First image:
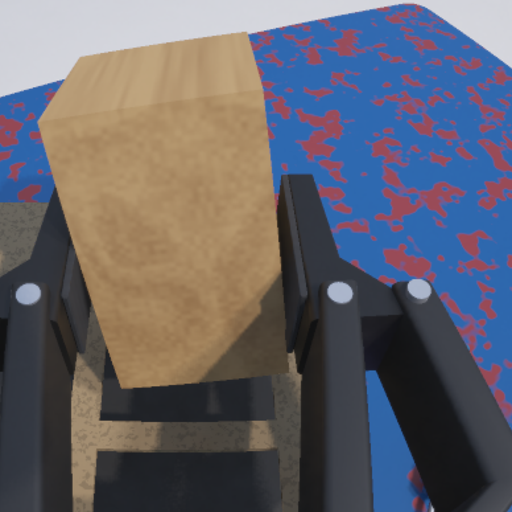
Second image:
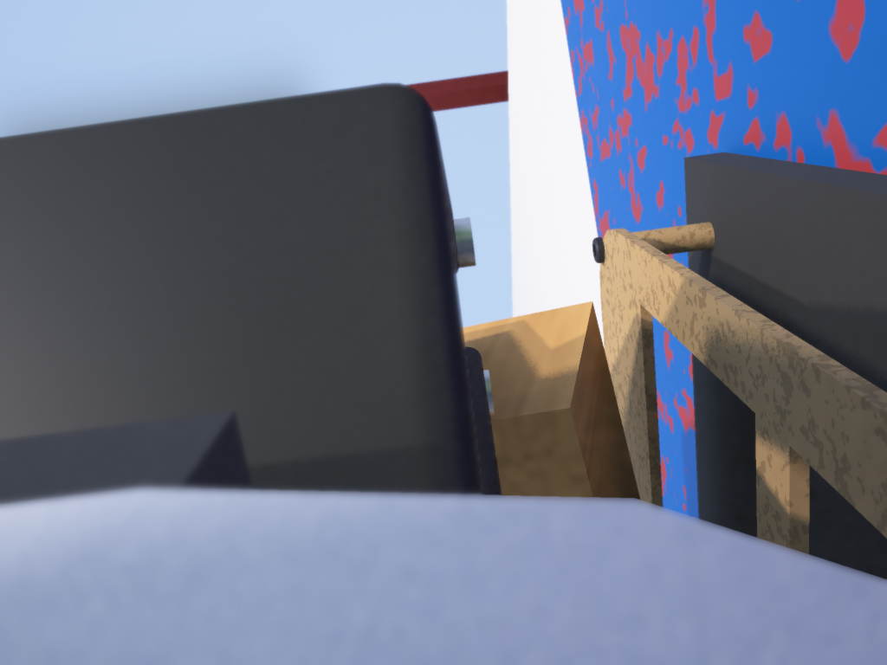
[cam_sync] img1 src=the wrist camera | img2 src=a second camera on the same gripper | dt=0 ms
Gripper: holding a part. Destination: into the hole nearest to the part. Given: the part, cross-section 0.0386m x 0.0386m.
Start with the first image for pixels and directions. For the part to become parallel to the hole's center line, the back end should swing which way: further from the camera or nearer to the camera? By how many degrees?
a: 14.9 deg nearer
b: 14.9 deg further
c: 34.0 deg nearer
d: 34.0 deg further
a
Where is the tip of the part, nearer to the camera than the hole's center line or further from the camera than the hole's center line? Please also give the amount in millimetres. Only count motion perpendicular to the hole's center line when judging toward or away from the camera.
further, 0.4 mm
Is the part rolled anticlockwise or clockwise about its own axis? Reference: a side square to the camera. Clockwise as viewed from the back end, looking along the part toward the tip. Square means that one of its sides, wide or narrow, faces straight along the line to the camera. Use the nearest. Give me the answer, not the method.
clockwise
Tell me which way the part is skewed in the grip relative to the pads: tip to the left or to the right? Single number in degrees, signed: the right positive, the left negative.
8.4
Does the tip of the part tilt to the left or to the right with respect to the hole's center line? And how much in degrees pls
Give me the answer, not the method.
right, 8.5 deg
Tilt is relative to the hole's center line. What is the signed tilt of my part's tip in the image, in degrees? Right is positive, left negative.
8.5°
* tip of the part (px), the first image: (204, 325)
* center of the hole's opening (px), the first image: (187, 346)
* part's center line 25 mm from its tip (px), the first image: (188, 244)
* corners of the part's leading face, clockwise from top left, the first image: (136, 285), (273, 269), (289, 372), (121, 388)
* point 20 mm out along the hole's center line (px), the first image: (186, 303)
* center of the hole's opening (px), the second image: (691, 498)
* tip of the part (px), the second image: (616, 476)
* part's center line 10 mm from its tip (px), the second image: (543, 486)
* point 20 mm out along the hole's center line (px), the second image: (543, 516)
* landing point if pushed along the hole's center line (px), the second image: (689, 468)
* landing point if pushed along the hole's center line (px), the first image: (204, 345)
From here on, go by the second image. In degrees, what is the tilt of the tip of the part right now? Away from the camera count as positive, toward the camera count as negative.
-17.1°
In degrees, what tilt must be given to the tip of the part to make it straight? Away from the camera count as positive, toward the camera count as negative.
+17.1°
